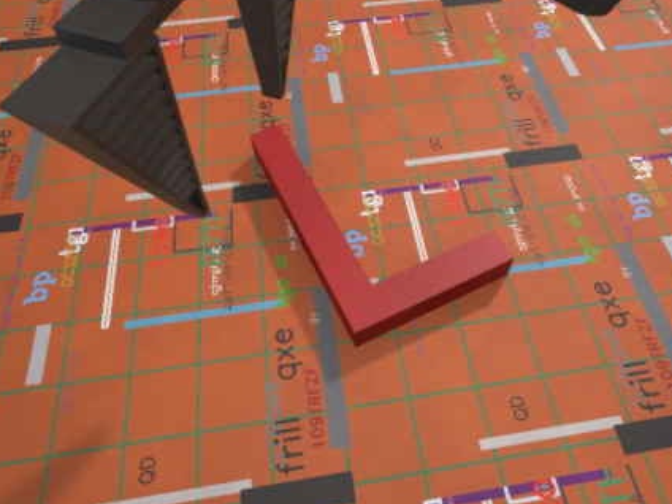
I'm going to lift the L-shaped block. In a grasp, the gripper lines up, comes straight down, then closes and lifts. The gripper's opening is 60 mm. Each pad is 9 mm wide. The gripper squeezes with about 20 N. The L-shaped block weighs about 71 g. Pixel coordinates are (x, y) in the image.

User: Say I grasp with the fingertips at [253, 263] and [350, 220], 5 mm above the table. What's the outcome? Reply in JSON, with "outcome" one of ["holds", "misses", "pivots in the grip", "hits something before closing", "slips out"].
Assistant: {"outcome": "holds"}
